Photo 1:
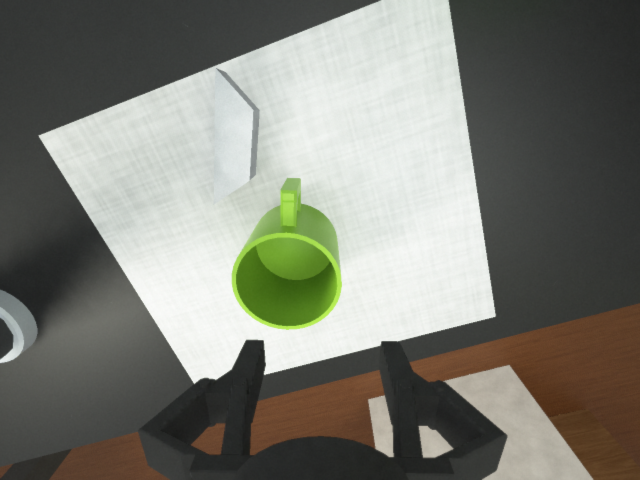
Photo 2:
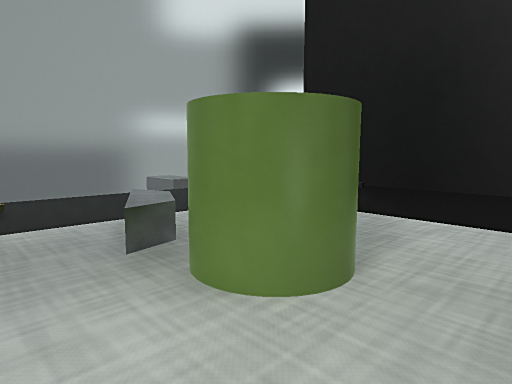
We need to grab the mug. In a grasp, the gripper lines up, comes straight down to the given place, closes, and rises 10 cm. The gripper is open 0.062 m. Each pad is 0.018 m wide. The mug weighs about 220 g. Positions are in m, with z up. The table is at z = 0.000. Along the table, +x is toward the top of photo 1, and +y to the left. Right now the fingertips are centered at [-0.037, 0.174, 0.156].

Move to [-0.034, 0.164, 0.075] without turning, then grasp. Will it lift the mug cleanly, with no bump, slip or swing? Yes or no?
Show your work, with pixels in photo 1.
Open fingertips: [295, 276] and [376, 277]
Their height above the table: 0.075 m
Way in: clear.
The fingers overlap it by 0.005 m from their tips.
Width at the pads: 0.005 m
Once gripped, the pads press on it head-on.
Weight: about 220 g
Center of mass: [292, 252], 0.040 m horizontally from the middle of where it's gripped
The pads can hold that.
Answer: Yes

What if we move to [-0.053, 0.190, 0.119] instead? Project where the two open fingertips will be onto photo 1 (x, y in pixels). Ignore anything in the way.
[252, 333] and [345, 333]

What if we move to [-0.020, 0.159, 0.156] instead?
[293, 328] and [412, 329]

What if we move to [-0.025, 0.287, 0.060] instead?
[146, 257] and [222, 258]

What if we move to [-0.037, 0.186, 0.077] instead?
[267, 281] and [348, 281]

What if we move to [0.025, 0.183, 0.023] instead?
[276, 186] and [349, 186]

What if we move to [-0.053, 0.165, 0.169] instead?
[281, 396] and [400, 397]

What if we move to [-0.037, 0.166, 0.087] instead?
[292, 288] and [376, 289]

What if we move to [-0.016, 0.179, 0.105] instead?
[269, 274] and [362, 275]
